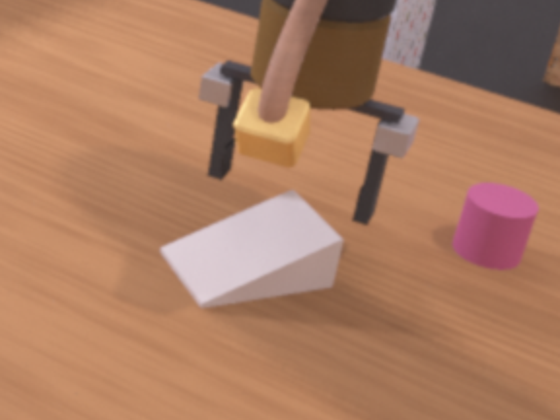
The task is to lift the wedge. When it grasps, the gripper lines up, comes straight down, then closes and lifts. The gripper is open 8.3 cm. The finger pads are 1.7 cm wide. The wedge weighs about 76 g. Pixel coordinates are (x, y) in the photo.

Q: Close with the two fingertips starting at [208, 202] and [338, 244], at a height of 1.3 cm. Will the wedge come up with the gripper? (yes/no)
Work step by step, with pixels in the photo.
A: Way in: clear.
The fingers overlap it by 1.9 cm from their tips.
They meet a corner or a slope.
That's too steep for friction to hold.
Answer: no
